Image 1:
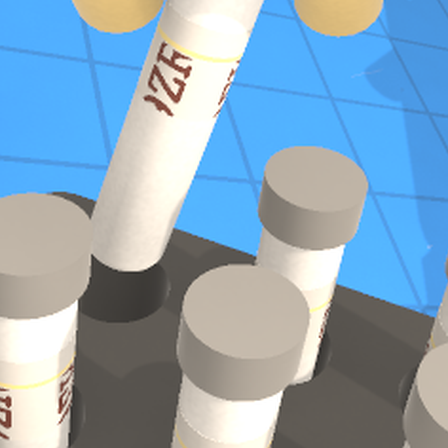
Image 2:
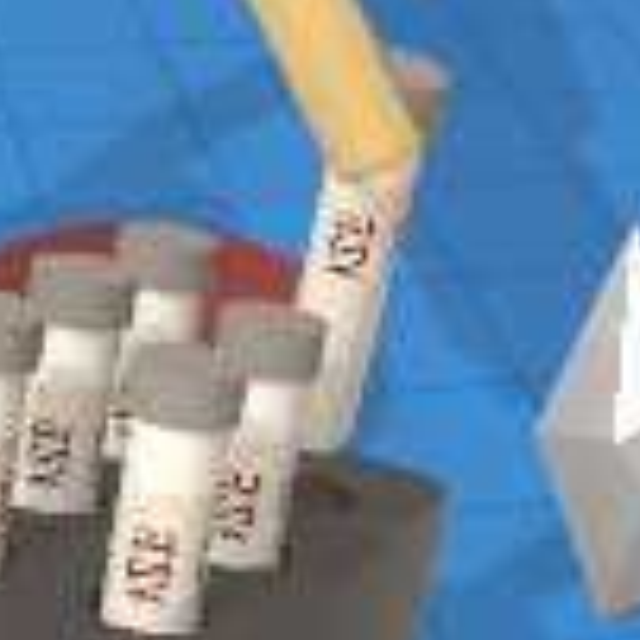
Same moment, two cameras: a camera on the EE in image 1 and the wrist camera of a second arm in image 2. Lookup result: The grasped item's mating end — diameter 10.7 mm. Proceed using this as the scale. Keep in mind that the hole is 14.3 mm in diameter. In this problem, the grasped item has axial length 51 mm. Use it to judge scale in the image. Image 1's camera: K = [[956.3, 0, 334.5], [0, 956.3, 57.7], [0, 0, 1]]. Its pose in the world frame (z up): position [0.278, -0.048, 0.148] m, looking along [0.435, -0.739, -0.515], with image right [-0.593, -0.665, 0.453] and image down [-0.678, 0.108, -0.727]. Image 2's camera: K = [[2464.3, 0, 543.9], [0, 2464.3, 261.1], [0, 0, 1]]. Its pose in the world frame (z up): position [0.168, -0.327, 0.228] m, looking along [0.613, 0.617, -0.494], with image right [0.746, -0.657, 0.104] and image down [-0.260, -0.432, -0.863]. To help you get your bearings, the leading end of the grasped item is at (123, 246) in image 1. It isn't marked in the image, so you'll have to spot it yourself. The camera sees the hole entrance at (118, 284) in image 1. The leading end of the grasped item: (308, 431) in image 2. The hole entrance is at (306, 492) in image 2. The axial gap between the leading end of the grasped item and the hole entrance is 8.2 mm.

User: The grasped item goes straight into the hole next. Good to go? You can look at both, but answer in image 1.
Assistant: No. Swing the grasped item's rear end 12° left and 2° to the near side, pivoting on its leading end. Then slide it straight in.
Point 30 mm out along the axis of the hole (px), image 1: (135, 108)
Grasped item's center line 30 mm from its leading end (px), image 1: (191, 62)
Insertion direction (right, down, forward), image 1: [-0.18, 0.85, 0.49]
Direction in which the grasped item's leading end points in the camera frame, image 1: [-0.37, 0.83, 0.41]
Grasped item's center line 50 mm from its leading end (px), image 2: (394, 77)
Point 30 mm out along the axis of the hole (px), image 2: (346, 270)
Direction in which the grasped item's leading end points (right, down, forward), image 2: [-0.25, 0.88, 0.41]
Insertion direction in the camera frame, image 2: [-0.19, 0.96, 0.22]
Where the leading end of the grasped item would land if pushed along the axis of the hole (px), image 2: (297, 491)
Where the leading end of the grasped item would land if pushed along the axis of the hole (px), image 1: (118, 290)
